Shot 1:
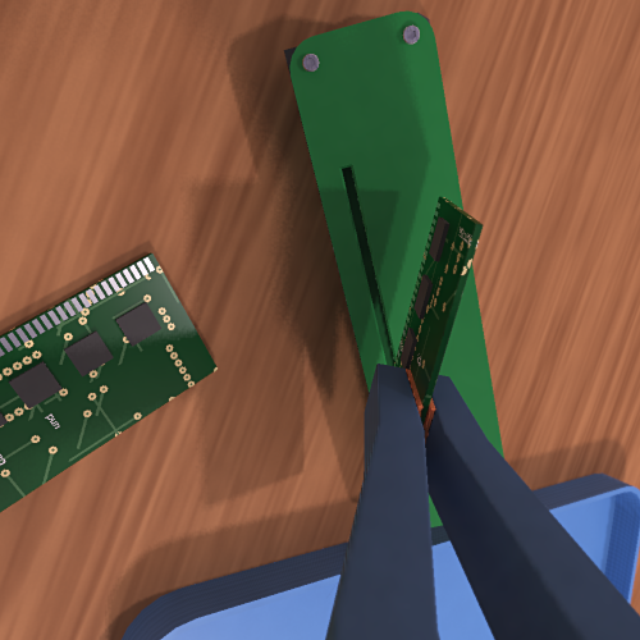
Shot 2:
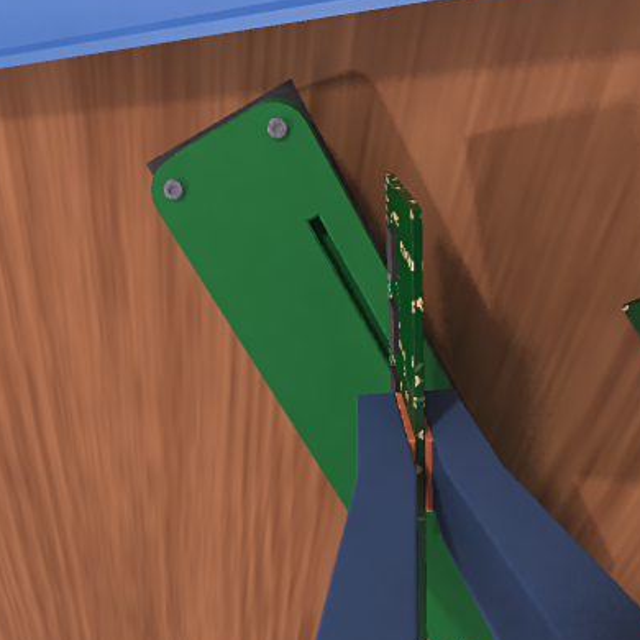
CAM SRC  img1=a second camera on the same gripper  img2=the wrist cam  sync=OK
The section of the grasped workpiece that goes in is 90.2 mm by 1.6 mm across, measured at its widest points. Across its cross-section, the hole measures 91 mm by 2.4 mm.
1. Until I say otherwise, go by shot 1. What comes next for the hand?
Roll the grasped workpiece 25° counterclockwise, as seen from its tail end. Move the grasped workpiece 1.5 mm left and 7.0 mm closer to the camera. Then slide it straight in.
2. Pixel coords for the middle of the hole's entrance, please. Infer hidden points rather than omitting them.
x=383, y=329
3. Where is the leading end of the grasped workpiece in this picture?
x=397, y=361
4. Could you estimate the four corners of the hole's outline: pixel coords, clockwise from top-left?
x=342, y=174, x=352, y=172, x=416, y=459, x=409, y=460
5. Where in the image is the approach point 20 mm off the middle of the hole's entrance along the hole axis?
x=391, y=358
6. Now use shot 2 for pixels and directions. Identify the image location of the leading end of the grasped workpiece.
x=394, y=386
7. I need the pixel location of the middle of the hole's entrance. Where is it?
x=411, y=393
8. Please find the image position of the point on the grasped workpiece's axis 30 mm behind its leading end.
x=414, y=456
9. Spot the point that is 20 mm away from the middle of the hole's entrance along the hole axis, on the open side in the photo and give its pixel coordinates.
x=425, y=435
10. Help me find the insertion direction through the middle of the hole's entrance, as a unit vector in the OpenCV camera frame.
[0.01, -0.36, 0.93]
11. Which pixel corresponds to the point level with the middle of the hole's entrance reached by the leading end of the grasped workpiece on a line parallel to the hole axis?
x=390, y=372
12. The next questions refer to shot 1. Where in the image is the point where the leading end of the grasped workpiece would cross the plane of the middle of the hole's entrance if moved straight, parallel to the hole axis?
x=394, y=350
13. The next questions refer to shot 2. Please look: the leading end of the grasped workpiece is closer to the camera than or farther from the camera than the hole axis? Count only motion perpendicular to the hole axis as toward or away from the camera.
Closer
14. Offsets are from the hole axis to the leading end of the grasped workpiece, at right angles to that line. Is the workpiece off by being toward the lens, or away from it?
Toward the lens, 6.5 mm.
